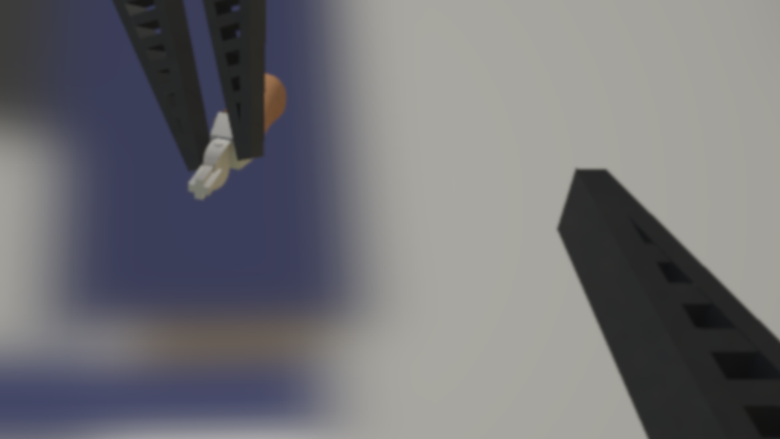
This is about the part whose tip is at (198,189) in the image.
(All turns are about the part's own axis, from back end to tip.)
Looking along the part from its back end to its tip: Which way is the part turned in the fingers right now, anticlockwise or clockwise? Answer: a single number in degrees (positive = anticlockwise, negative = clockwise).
23.8
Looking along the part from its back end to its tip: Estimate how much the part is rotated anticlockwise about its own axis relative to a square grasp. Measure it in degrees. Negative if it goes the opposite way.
23.8
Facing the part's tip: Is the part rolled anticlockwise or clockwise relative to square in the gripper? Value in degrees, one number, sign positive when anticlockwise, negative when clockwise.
-23.8
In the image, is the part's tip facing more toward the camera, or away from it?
Toward
